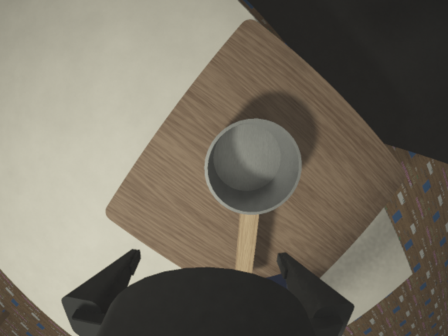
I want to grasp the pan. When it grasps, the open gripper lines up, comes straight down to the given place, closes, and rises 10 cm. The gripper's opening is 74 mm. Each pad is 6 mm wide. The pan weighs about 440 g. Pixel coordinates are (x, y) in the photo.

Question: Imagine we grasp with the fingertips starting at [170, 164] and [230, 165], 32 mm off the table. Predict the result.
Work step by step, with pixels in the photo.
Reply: Way in: clear.
The fingers overlap it by 31 mm from their tips.
Width at the pads: 5 mm
Once gripped, the pads press on it head-on.
Weight: about 440 g
Center of mass: [249, 170], 53 mm horizontally from the middle of where it's gripped
The pads can hold that.
Answer: It's held firmly, and lifts cleanly.
